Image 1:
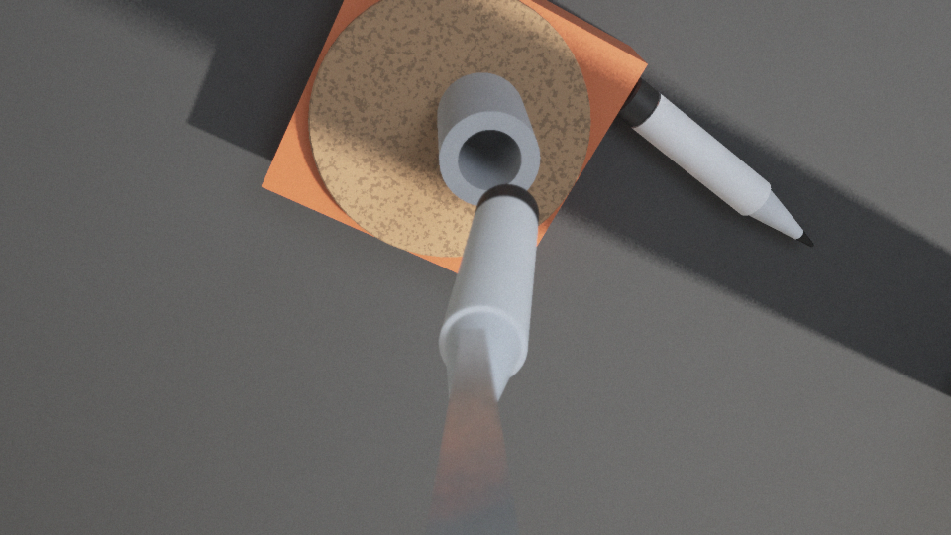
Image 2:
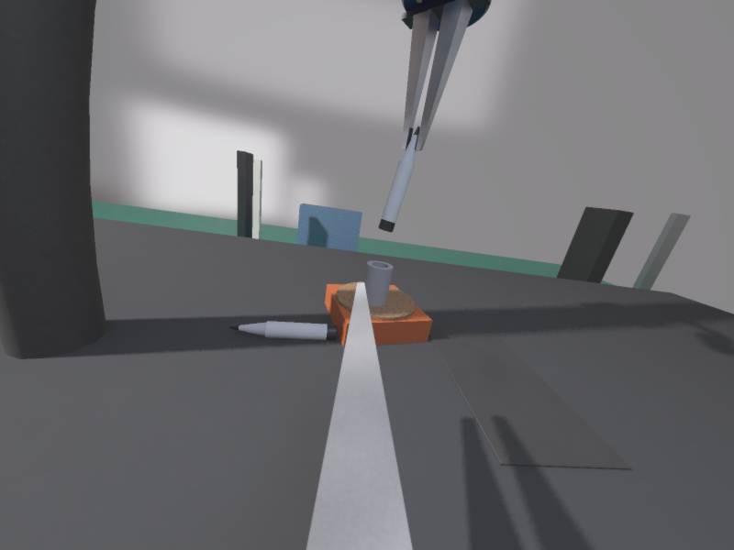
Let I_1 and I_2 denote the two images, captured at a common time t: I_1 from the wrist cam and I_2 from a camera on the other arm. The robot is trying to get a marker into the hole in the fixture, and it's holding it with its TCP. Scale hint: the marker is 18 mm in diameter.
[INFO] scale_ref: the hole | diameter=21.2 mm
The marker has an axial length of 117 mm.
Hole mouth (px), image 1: (489, 160)
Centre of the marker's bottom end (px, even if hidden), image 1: (507, 213)
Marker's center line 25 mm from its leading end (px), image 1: (501, 246)
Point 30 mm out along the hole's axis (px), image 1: (496, 194)
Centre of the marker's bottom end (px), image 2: (385, 230)
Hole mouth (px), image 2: (380, 264)
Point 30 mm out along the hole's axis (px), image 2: (384, 241)
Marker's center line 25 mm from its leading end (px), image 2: (391, 209)
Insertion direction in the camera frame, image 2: [-0.15, 0.94, 0.32]
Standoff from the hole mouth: 43.8 mm
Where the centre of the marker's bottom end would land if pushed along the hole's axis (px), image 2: (379, 265)
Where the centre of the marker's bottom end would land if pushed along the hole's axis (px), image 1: (496, 160)
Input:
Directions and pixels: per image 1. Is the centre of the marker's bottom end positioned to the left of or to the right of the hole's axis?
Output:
Right
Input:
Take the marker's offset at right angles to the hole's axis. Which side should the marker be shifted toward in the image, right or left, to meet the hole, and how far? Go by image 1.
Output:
Left, 2.0 mm
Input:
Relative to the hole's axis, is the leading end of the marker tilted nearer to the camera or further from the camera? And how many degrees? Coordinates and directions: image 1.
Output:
5 deg further
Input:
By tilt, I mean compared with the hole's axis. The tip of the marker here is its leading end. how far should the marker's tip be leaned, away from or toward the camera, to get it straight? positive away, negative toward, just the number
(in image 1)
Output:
-5°
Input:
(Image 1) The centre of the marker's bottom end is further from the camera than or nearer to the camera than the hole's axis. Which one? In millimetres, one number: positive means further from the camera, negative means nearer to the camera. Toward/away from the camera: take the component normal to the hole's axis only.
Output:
+0.5
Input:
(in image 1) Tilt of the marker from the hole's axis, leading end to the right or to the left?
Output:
Right
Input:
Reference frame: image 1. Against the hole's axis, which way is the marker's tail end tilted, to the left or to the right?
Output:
Left
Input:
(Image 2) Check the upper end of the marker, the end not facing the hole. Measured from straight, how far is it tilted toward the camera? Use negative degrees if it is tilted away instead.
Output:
-5°
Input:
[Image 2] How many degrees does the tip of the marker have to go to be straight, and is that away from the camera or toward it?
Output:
5°, away from the camera
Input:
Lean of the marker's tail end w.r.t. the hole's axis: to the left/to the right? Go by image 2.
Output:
Right
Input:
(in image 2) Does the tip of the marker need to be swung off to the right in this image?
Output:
Yes.
